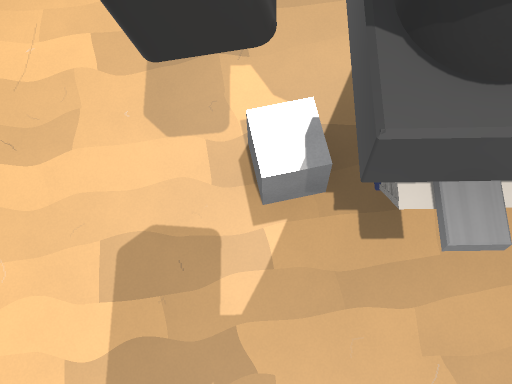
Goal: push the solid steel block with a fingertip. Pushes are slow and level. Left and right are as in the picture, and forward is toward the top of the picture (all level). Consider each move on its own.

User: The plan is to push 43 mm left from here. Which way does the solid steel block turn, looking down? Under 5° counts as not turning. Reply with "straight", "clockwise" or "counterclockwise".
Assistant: clockwise

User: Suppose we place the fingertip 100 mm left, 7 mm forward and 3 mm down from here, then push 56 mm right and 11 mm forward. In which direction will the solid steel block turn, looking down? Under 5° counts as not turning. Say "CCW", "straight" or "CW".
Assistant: CW

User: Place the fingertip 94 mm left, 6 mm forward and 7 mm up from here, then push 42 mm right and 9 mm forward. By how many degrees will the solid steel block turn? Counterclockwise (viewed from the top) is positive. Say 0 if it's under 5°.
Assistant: -12
